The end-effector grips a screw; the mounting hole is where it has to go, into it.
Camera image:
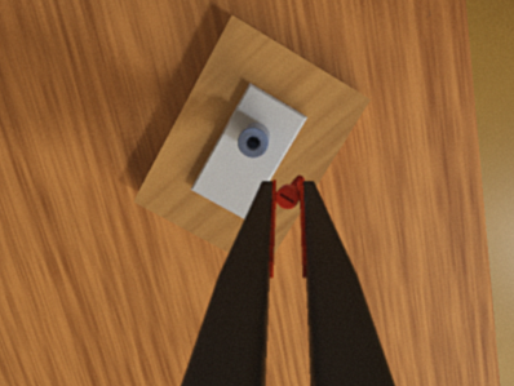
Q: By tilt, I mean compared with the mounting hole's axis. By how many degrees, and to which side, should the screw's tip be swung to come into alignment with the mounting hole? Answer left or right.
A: 11 degrees, left
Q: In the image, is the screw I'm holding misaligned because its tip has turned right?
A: Yes
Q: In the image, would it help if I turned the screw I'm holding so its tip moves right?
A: No
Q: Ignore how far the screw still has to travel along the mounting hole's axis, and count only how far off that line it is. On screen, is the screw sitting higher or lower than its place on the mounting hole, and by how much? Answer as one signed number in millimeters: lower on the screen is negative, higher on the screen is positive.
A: -13.6 mm
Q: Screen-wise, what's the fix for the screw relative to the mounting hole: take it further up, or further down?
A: Take it further up on the screen.
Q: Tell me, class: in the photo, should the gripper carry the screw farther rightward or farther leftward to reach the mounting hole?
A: It should carry it farther leftward.
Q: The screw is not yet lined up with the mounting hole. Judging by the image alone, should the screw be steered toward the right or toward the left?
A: Toward the left
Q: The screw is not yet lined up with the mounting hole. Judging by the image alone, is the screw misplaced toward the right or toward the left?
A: Toward the right
